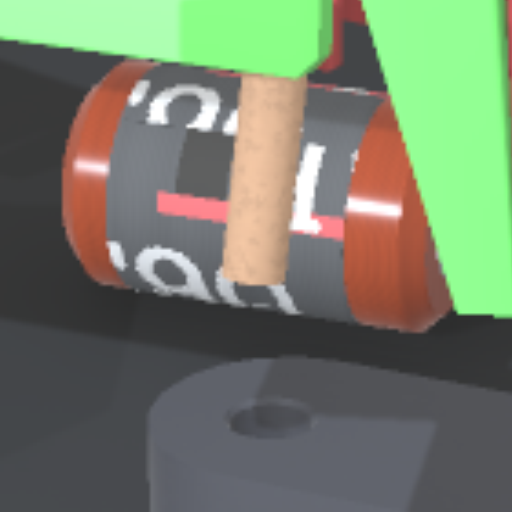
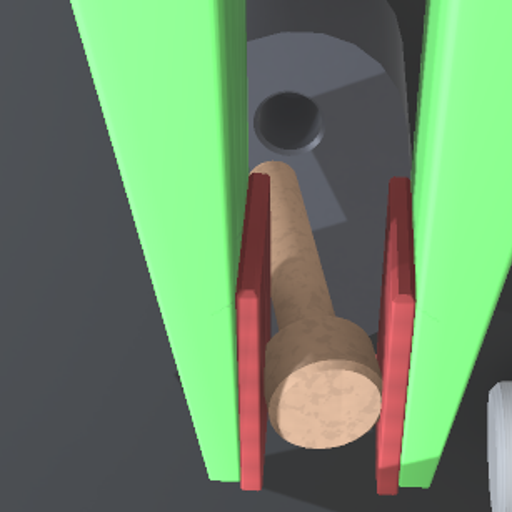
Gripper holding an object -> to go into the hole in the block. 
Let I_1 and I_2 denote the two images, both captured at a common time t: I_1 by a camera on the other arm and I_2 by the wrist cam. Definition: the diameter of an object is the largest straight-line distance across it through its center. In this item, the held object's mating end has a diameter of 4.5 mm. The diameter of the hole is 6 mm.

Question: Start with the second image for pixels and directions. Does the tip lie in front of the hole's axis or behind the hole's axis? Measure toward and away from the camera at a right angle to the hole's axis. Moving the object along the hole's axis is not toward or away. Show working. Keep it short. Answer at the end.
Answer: The second image: tip at (271, 183), hole at (289, 123)
The first image: tip at (253, 277), hole at (271, 417)
Let g be the gap along the axis, d the offset away from the second image's camera, and s the offset to the right in the second image
s ≈ -1.2 mm
In the second image it looks 5.2 mm out along the axis: 0.5 g + 0.87 d + 0.01 s = 5.2
In the first image it looks 10.0 mm out along the axis: 0.9 g - 0.27 d + 0.35 s = 10.0
Solving: g = 11.4 mm, d = -0.6 mm
Final answer: in front
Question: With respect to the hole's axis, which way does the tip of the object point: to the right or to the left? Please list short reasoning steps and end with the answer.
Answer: Tip at (271, 183)
20 mm back along its center line: (307, 325)
If it were straight, that would be at (258, 324)
The difference has a component of 48.7 px to the right
At about 12.94 px/mm, that's 48.7 / 12.94 = 3.8 mm
Its tail end leans asin(3.8 / 20) = 11° that way, so its tip points to the left
Final answer: left
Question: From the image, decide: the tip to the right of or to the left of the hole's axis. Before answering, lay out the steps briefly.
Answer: Tip at (271, 183), hole at (289, 123)
Gap along the axis ≈ 11.5 mm
Pushed straight in, it lands at (277, 116)
Its miss has a component of 12.2 px to the left
Scale that way ≈ 10.57 px/mm
Offset = 12.2 / 10.57 = 1.2 mm
Final answer: left
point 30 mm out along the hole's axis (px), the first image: (268, 25)
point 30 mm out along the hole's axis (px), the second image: (274, 320)
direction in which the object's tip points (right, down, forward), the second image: [-0.15, -0.72, 0.68]
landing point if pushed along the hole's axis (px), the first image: (254, 421)
